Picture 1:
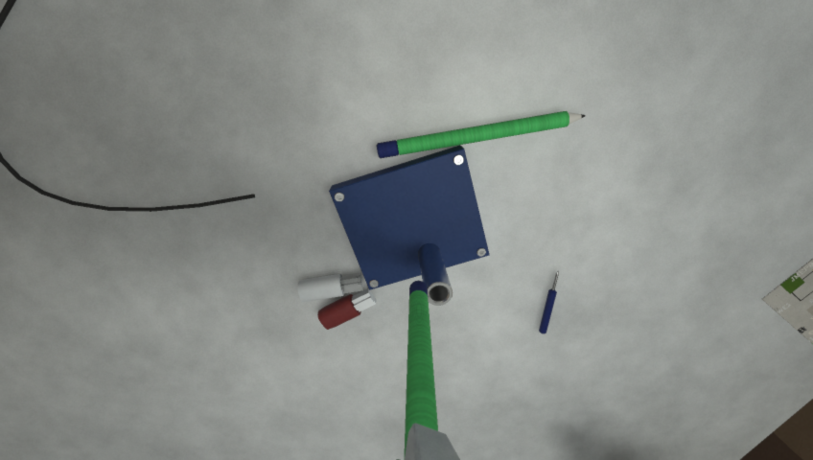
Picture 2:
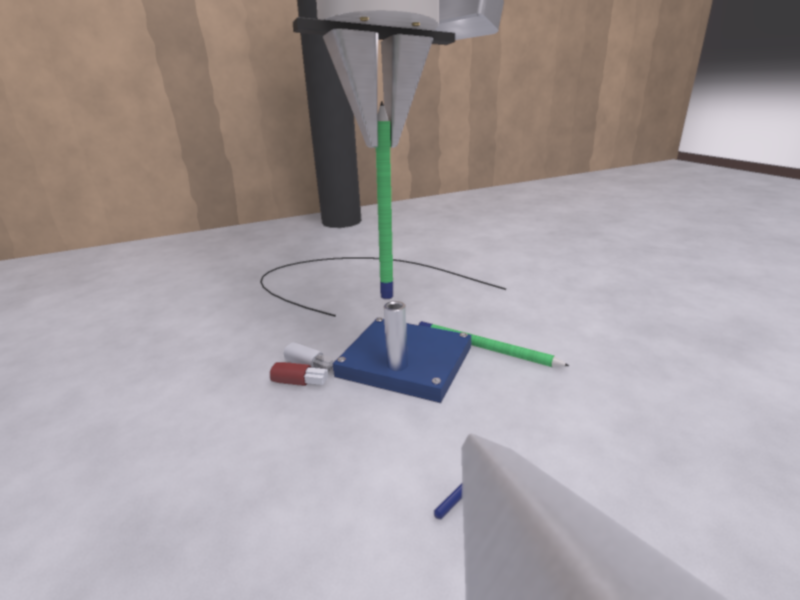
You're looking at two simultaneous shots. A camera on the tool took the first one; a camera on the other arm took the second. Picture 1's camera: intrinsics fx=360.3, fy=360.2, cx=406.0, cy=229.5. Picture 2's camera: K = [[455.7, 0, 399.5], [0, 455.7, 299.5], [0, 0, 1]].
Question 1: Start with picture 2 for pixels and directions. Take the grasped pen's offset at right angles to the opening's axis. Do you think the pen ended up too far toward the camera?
No
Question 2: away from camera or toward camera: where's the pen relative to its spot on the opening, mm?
away from camera, 12.1 mm
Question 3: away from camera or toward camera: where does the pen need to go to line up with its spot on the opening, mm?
toward camera, 12.1 mm
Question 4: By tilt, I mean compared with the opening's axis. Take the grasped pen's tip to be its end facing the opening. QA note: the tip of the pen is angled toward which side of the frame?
Left
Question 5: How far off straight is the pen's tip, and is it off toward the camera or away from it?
8°, toward the camera
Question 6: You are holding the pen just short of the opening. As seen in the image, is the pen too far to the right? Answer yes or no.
No
